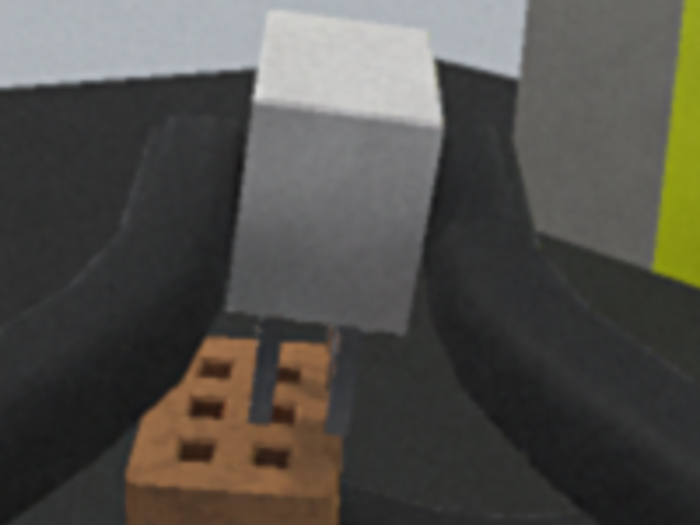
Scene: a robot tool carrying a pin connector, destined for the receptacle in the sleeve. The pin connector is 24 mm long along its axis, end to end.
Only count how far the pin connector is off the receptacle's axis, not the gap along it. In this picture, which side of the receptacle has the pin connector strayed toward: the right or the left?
It has strayed toward the right.
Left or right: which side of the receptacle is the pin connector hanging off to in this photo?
right
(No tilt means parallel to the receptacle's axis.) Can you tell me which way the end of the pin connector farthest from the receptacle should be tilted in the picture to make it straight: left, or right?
Left
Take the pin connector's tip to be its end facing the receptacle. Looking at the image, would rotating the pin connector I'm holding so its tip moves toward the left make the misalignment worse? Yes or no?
Yes
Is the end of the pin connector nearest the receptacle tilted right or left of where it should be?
left
